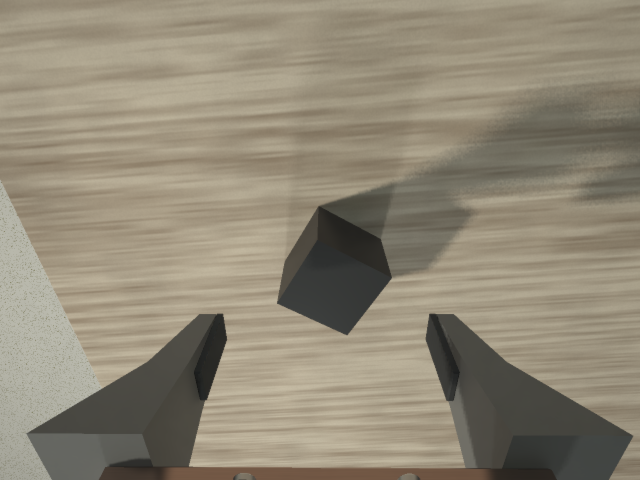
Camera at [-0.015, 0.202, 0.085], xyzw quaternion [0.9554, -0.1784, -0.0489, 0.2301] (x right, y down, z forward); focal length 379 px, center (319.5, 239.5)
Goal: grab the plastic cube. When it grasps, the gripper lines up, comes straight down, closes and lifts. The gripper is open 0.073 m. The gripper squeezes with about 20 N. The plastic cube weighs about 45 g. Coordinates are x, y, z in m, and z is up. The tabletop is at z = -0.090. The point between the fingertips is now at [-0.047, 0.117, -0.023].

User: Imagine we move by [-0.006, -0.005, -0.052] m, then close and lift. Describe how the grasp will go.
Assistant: It's held firmly, and lifts cleanly.

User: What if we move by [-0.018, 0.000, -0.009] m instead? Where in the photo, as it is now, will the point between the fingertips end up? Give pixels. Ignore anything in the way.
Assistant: [283, 323]

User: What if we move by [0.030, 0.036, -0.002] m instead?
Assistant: [375, 211]
